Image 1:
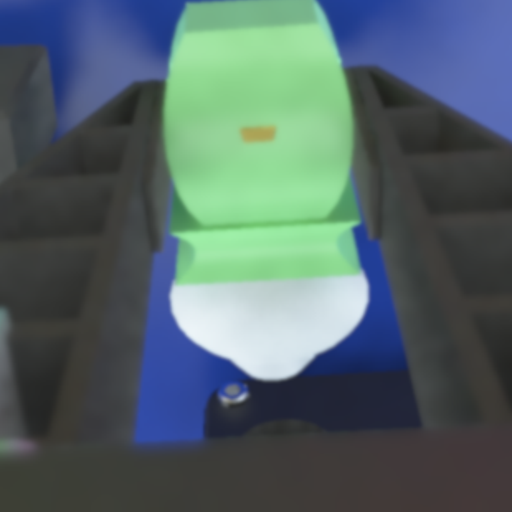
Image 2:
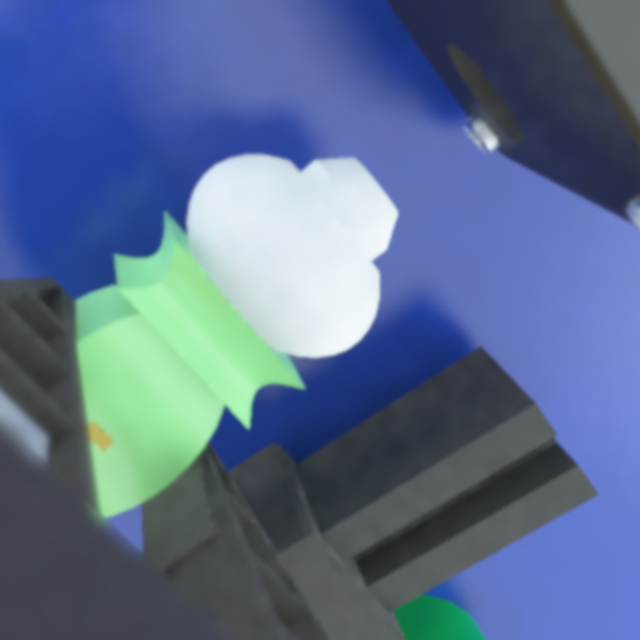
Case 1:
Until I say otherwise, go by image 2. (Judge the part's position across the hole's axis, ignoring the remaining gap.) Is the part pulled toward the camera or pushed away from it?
pushed
